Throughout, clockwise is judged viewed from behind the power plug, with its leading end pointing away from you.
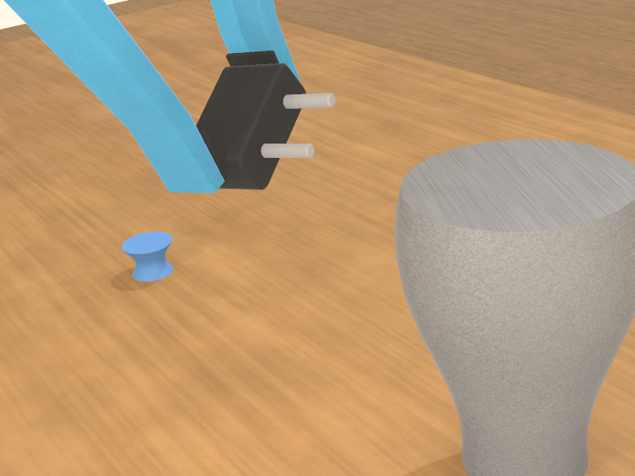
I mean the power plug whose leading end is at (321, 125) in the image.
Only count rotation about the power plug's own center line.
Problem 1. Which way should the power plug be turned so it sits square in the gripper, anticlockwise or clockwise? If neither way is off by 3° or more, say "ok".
Anticlockwise
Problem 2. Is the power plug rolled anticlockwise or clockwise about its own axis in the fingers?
Clockwise
